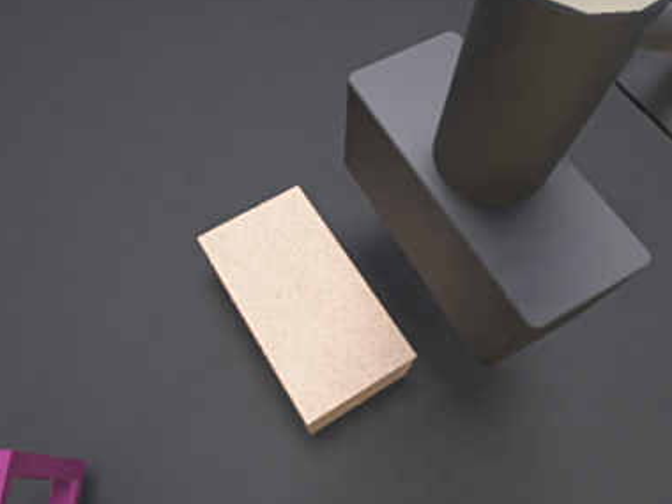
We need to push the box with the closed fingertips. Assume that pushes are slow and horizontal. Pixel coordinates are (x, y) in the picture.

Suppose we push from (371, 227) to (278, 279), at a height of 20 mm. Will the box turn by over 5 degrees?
Yes.
